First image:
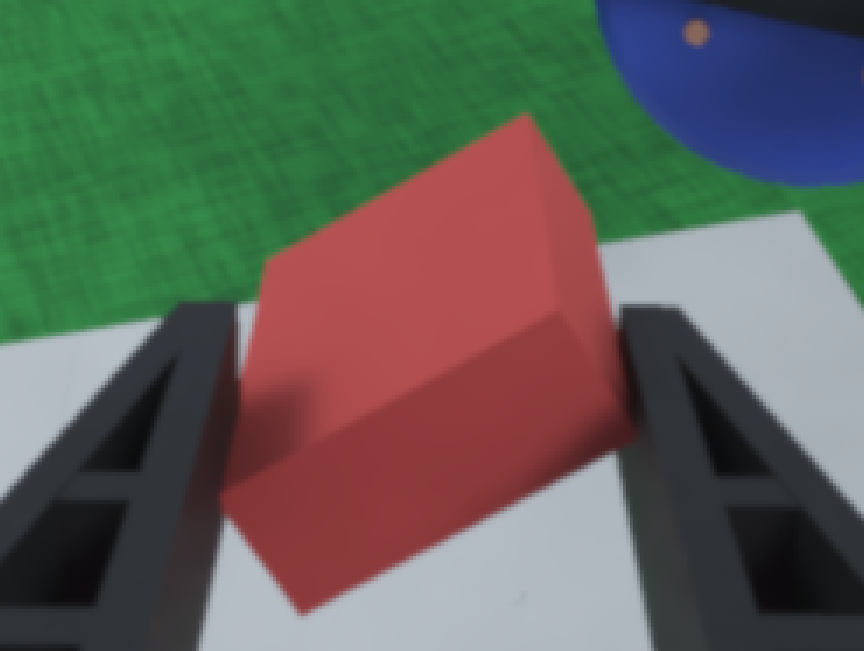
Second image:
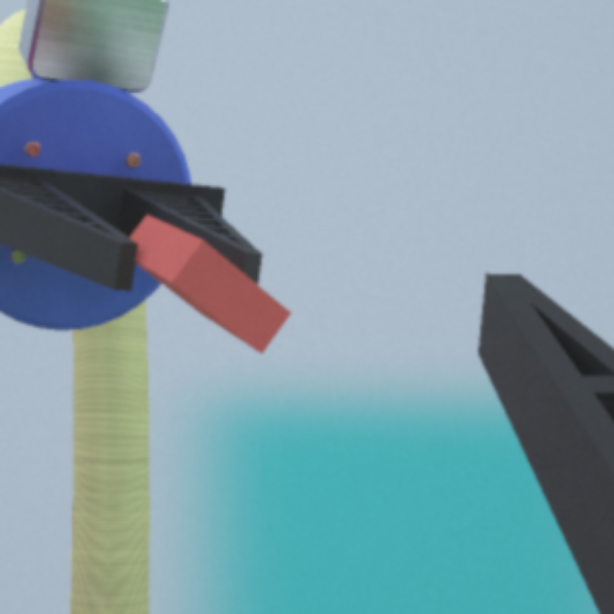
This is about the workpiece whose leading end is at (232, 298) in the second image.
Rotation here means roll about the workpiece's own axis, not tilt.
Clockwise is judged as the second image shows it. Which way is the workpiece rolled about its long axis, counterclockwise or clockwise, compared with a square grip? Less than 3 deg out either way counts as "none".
Clockwise
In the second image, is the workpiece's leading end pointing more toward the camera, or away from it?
Toward
